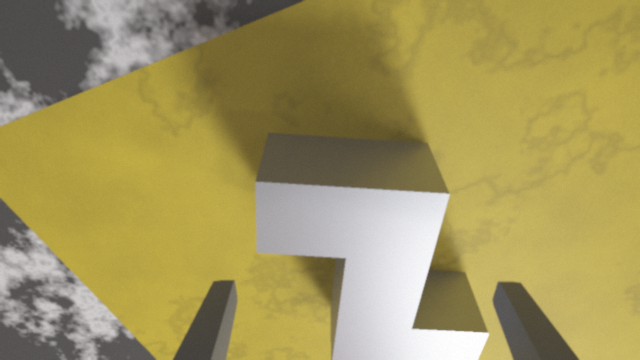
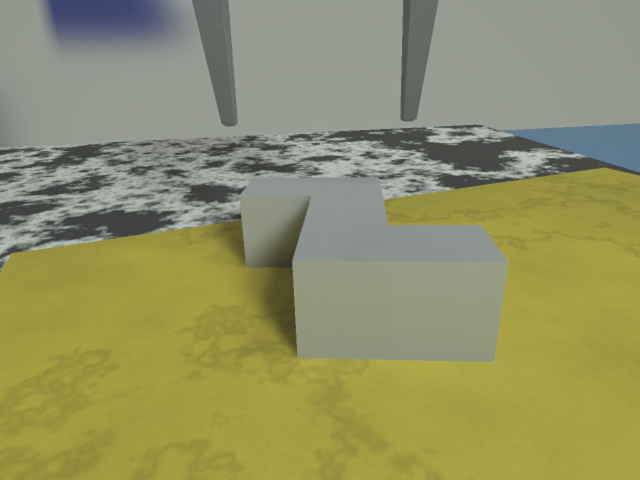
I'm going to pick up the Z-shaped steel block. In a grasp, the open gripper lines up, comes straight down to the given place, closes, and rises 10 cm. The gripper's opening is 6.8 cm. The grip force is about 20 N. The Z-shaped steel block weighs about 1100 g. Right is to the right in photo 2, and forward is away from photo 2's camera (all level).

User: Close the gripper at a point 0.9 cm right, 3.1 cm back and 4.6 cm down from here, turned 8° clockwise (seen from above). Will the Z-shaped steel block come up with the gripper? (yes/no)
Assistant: yes
